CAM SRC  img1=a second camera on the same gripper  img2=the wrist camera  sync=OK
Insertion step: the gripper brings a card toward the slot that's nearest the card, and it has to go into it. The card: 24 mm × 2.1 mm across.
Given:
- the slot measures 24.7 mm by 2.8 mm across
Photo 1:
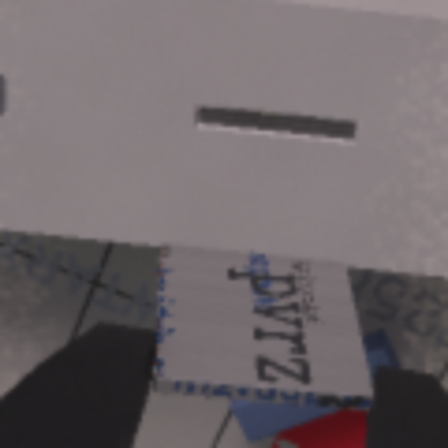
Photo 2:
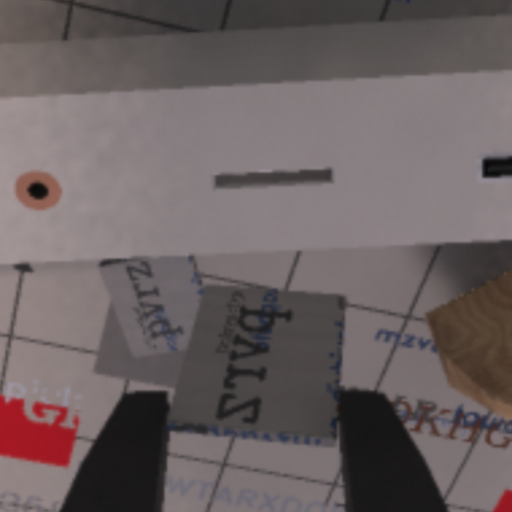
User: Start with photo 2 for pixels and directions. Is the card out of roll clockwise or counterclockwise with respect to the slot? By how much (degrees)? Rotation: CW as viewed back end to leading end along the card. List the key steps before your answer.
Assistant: Across its leading end, its midline runs from [205, 288] to [346, 299]
Matched to the slot, that would run from [206, 291] to [346, 296]
So it's rolled about 3° clockwise
=> 3° clockwise
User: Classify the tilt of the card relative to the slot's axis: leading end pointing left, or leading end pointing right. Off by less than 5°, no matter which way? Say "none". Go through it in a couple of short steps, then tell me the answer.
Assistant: Leading end at [275, 293]
30 mm back along its center line: [252, 424]
If it were straight, that would be at [279, 434]
The difference has a component of 27.0 px left
At about 7.01 px/mm, that's 27.0 / 7.01 = 3.9 mm
Its back end leans asin(3.9 / 30) = 7° that way, so its leading end points right
=> right
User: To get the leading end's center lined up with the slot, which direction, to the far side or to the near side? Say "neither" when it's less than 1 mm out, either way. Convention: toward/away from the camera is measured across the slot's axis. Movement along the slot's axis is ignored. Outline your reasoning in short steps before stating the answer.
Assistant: Photo 2: leading end at [275, 293], slot at [272, 178]
Photo 1: leading end at [252, 258], slot at [276, 124]
Let g be the gap along the axis, d the offset away from photo 2's camera, and s the offset to the right in photo 2
s ≈ -0.1 mm
In photo 2 it looks 19.4 mm out along the axis: 0.56 g + 0.83 d = 19.4
In photo 1 it looks 17.6 mm out along the axis: 0.31 g - 0.95 d + 0.08 s = 17.6
Solving: g = 41.9 mm, d = -4.9 mm
=> far side
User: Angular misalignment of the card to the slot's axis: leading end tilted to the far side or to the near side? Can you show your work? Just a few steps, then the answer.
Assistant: Leading end at [275, 293]
30 mm back along its center line: [252, 424]
If it were straight, that would be at [279, 434]
The difference has a component of 8.8 px to the near side
At about 4.96 px/mm, that's 8.8 / 4.96 = 1.8 mm
Its back end leans asin(1.8 / 30) = 3° that way, so its leading end points to the far side
=> far side
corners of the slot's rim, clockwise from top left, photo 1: [198, 107], [356, 124], [354, 141], [197, 124]
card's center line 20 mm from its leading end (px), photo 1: [259, 338]
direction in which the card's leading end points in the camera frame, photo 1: [-0.07, -0.49, 0.87]
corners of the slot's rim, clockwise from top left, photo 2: [213, 176], [331, 170], [331, 181], [214, 187]
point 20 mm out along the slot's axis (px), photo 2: [274, 237]
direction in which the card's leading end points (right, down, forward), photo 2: [0.14, -0.42, 0.89]
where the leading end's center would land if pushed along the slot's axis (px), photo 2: [271, 158]
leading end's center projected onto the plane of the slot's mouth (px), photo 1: [273, 154]
